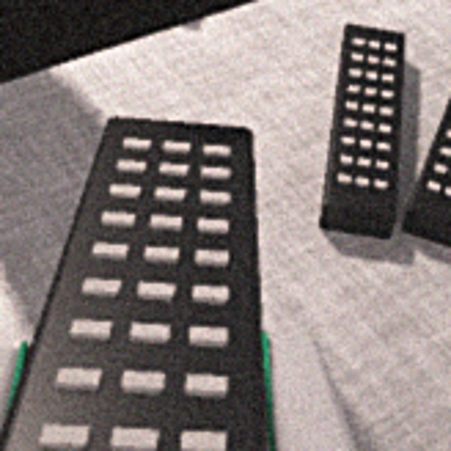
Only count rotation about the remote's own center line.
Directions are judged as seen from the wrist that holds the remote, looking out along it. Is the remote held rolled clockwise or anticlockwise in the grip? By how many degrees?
clockwise, 6.6 degrees

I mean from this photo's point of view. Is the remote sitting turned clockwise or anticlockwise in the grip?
clockwise

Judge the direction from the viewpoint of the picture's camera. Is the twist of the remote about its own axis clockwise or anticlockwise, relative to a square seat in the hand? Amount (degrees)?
clockwise, 6.6 degrees
